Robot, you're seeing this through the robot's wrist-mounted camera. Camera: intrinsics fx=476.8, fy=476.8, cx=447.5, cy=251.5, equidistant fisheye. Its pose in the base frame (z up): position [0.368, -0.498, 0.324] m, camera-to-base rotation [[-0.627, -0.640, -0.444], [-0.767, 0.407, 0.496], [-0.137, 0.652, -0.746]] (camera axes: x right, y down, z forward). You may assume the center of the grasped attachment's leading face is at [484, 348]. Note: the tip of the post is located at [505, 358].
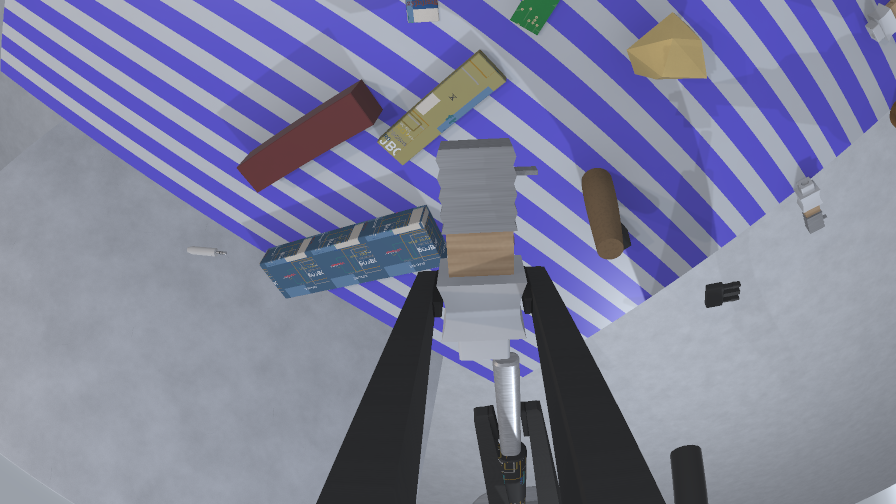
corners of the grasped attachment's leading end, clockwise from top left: [460, 338], [507, 336], [509, 359], [459, 361]
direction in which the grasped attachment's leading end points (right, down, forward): [0.07, 0.91, 0.40]
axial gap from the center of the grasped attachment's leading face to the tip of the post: 1.9 mm
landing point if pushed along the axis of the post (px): [484, 352]
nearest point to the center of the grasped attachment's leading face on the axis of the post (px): [505, 353]

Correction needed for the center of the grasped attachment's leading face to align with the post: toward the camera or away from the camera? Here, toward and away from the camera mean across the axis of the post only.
toward

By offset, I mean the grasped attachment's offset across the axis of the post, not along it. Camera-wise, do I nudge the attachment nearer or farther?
nearer

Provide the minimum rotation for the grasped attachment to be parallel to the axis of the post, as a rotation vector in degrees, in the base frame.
[-9, -14, 1]

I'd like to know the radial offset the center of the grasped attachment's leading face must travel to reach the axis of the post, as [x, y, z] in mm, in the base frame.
[-3.2, -5.1, 1.8]

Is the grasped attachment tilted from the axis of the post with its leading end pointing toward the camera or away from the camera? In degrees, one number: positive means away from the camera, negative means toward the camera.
-16

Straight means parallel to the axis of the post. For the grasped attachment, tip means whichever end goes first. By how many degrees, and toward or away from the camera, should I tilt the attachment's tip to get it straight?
16 degrees, away from the camera.

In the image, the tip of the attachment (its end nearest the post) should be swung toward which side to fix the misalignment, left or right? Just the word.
right

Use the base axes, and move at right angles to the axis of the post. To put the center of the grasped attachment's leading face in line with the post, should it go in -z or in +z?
+z

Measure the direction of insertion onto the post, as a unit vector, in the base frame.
[-0.85, 0.53, 0.00]
